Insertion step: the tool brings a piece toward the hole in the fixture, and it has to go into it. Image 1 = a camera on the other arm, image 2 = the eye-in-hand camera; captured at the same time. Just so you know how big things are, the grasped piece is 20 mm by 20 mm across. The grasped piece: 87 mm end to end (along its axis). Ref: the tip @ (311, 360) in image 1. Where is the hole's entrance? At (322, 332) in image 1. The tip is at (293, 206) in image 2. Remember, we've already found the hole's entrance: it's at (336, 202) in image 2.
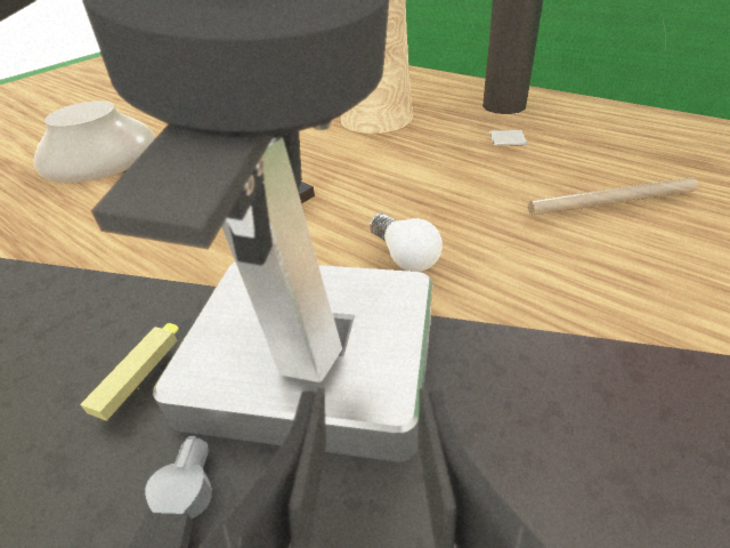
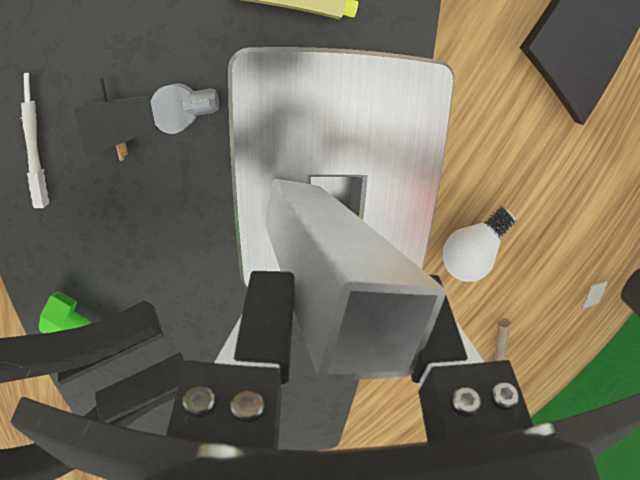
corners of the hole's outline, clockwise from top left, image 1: (305, 312), (351, 316), (340, 353), (291, 348)
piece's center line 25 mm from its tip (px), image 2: (306, 225)
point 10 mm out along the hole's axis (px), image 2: (340, 212)
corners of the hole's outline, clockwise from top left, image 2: (311, 178), (363, 178), (359, 225), (310, 226)
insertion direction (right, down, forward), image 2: [-0.12, -0.49, 0.87]
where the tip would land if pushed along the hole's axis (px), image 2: (292, 203)
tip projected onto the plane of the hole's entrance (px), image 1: (311, 364)
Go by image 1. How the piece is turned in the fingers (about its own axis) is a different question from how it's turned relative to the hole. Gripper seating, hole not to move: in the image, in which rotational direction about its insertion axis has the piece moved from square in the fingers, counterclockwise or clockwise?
Clockwise
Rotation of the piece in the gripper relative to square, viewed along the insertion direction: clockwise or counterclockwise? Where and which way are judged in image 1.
Clockwise
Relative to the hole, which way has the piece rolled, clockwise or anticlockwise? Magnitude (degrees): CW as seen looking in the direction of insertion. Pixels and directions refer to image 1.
12 degrees clockwise
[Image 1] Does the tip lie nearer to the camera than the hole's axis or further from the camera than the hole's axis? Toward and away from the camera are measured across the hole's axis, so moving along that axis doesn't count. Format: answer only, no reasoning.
nearer
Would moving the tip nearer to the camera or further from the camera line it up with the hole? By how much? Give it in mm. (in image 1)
16.5 mm further
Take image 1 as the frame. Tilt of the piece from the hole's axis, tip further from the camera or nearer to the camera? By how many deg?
10 degrees nearer
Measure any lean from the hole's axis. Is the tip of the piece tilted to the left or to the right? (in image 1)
The tip is tilted to the right.
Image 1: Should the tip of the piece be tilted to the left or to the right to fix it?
The tip should be tilted to the left.
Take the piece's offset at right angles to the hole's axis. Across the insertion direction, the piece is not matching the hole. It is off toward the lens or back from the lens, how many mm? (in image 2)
Toward the lens, 4.7 mm.
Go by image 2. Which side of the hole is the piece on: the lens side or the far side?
the lens side
